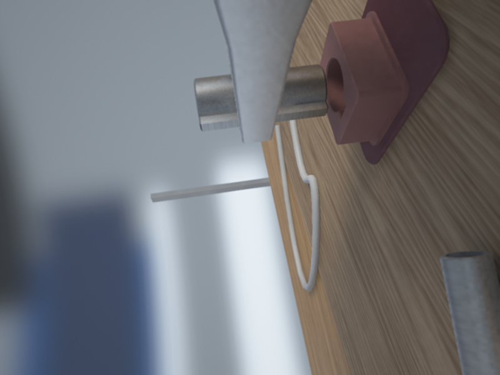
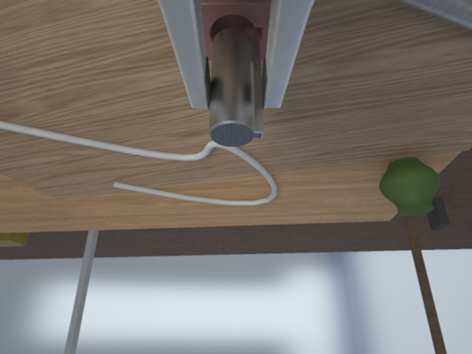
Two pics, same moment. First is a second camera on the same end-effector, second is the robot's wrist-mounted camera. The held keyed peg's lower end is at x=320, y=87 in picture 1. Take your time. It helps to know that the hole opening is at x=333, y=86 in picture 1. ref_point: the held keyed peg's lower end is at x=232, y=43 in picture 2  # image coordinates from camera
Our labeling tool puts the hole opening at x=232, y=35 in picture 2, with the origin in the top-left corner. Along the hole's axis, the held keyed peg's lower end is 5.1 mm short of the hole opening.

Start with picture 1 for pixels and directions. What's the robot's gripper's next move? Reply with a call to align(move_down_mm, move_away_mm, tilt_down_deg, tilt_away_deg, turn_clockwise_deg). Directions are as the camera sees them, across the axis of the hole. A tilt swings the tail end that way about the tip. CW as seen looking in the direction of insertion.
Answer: align(0.0, 0.0, 0, 0, 0)
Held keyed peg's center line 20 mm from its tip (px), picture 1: x=266, y=94
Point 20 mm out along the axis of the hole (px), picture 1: x=280, y=92
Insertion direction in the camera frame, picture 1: [0.99, -0.14, 0.07]
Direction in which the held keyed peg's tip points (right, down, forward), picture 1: [0.99, -0.14, 0.07]
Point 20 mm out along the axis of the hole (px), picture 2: x=232, y=70
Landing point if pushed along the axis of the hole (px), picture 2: x=232, y=35
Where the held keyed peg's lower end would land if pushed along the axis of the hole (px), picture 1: x=333, y=86
